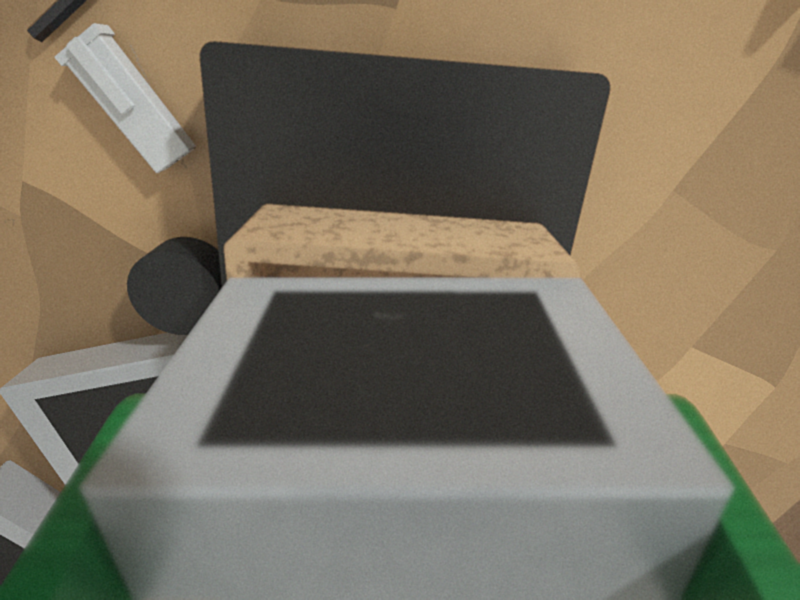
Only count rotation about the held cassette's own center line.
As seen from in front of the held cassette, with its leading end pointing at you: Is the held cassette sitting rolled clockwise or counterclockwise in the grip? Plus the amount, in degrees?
0°
